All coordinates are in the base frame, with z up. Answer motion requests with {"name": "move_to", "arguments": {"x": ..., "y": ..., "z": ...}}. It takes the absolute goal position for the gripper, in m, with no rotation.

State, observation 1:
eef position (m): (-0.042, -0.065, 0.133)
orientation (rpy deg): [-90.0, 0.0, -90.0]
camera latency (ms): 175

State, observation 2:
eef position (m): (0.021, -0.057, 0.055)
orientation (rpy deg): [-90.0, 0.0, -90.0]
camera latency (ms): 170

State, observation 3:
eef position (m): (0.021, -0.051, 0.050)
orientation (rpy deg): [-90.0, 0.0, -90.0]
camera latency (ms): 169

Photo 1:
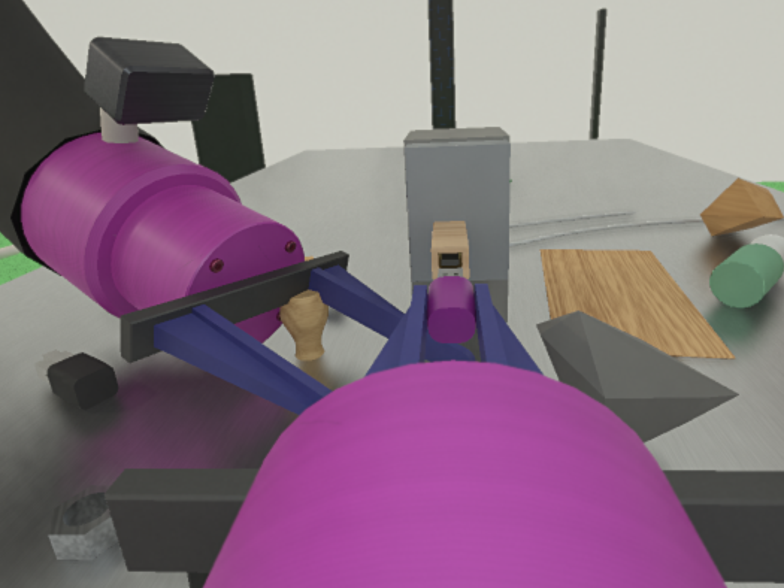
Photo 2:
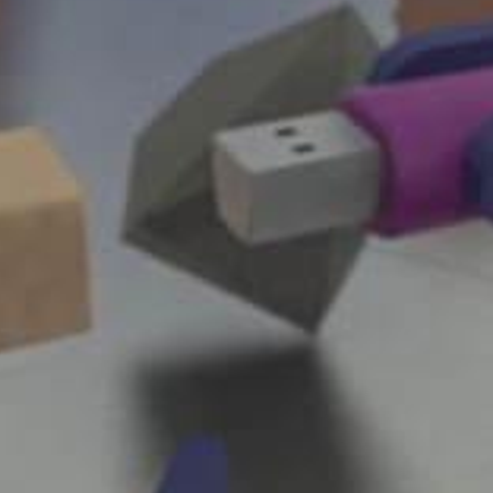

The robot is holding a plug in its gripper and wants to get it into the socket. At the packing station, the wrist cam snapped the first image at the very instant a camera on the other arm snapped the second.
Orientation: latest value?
[-90.0, 0.0, -90.0]

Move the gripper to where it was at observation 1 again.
{"name": "move_to", "arguments": {"x": -0.042, "y": -0.065, "z": 0.133}}
